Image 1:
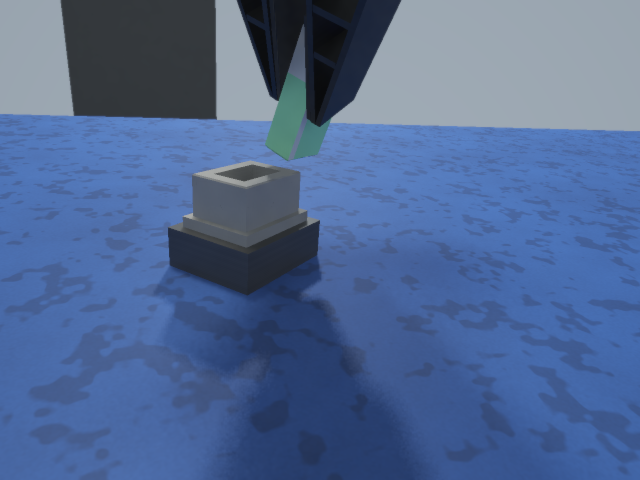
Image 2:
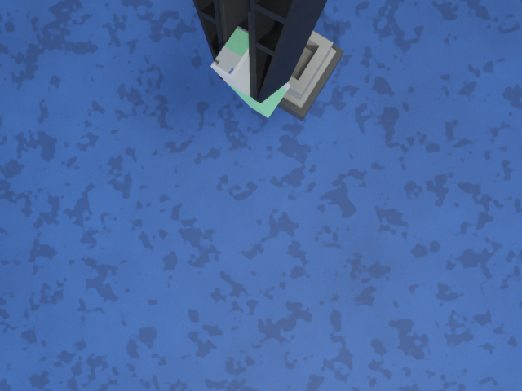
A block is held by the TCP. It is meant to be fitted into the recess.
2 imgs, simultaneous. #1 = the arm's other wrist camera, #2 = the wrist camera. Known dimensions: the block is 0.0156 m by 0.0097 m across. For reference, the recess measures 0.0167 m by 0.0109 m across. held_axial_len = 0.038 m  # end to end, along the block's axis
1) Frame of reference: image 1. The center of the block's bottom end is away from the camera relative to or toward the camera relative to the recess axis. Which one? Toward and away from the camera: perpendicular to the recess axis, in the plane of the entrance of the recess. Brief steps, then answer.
Image 1: lower end at [291, 152], recess at [248, 172]
Image 2: lower end at [270, 97], recess at [297, 56]
Let g be the gap along the axis, d the offset away from image 1's camera, and s the offset to the right in image 1
s ≈ 12.4 mm
In image 1 it looks 6.8 mm out along the axis: 0.97 g + 0.25 d - 0.01 s = 6.8
In image 2 it looks -16.5 mm out along the axis: 0.32 g - 0.93 d - 0.16 s = -16.5
Solving: g = 2.9 mm, d = 16.6 mm
So: Away
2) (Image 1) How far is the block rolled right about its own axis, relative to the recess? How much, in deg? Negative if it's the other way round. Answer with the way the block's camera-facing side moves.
-3
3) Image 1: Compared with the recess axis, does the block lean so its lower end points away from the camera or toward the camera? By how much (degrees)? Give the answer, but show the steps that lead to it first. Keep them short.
Lower end at [291, 152]
10 mm back along its center line: [301, 122]
If it were straight, that would be at [292, 119]
The difference has a component of 1.0 px toward the camera
At about 0.5 px/mm, that's 1.0 / 0.5 = 2.0 mm
Its top leans asin(2.0 / 10) = 12° that way, so its lower end points away from the camera
So: Away, 12°
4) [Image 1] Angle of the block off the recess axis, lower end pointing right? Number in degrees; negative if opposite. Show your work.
Lower end at [291, 152]
10 mm back along its center line: [301, 122]
If it were straight, that would be at [292, 119]
The difference has a component of 8.5 px right
At about 3.27 px/mm, that's 8.5 / 3.27 = 2.6 mm
Its top leans asin(2.6 / 10) = 15° that way, so its lower end points left
So: -15
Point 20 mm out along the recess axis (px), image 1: [249, 99]
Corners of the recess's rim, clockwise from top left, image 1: [213, 173], [252, 164], [281, 171], [244, 181]
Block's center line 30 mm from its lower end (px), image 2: [243, 62]
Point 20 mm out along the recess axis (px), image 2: [299, 37]
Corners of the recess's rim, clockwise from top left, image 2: [297, 32], [319, 45], [298, 80], [275, 66]
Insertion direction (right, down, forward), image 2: [0.06, -0.01, 1.00]
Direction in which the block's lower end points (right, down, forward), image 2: [0.33, 0.16, 0.93]
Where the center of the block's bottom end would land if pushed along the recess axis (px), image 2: [271, 99]
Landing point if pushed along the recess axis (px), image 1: [290, 161]
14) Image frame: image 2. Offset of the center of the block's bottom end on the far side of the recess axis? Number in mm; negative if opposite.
-17.4
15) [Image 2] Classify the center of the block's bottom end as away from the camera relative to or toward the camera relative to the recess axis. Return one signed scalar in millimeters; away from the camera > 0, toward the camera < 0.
-17.4
